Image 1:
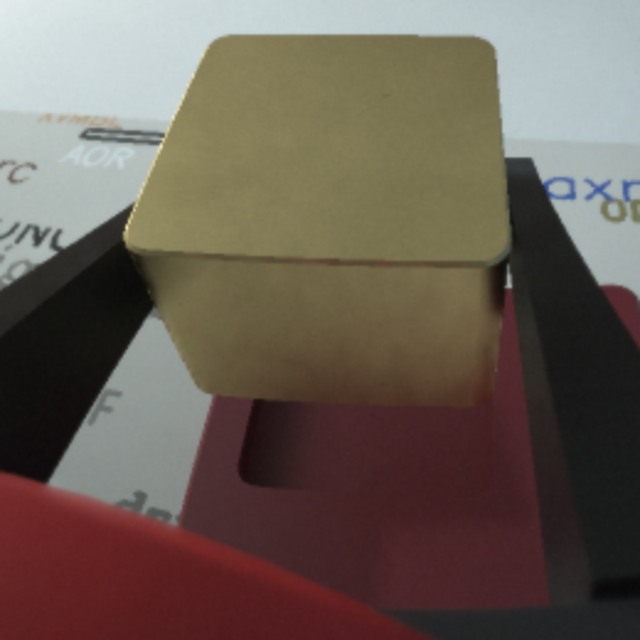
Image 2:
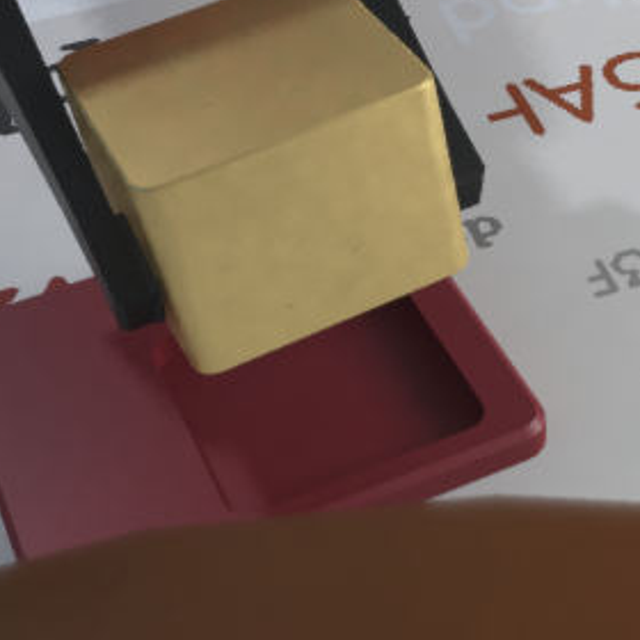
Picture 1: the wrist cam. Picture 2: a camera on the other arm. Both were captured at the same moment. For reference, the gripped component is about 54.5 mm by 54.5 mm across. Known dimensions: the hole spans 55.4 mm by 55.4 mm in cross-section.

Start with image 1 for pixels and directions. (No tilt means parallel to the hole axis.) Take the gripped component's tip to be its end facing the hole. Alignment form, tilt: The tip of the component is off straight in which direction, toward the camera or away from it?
The tip is off straight by 7° away from the camera.

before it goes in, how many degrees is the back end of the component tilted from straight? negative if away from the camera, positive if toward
+7°

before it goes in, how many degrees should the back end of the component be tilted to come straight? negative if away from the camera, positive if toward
-7°
